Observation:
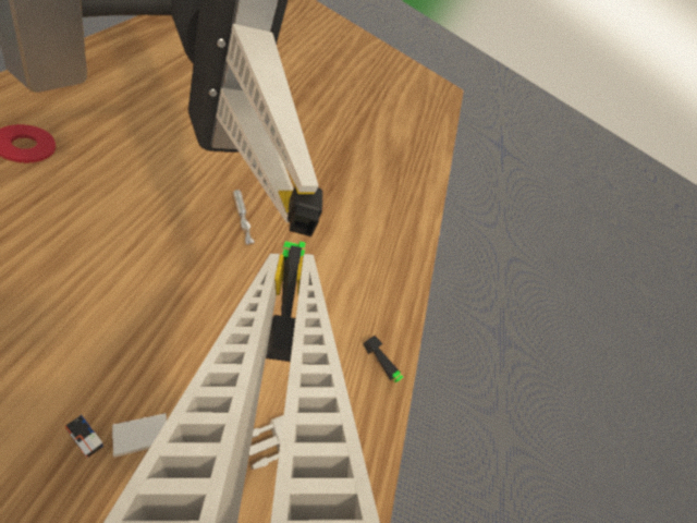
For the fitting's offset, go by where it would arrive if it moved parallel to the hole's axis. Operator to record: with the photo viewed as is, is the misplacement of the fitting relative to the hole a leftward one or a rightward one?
Leftward
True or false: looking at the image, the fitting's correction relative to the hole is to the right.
True
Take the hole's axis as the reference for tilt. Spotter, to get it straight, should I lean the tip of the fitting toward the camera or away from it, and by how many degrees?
Away from the camera, 7°
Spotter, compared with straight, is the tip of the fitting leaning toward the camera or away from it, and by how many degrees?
Toward the camera, 7°
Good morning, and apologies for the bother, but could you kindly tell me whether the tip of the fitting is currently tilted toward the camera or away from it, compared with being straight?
Toward
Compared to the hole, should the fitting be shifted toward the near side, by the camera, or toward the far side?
Toward the near side, 1.2 mm.
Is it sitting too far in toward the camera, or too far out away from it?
Too far out away from it
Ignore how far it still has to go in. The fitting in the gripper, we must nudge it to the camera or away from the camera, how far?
To the camera, 1.2 mm.
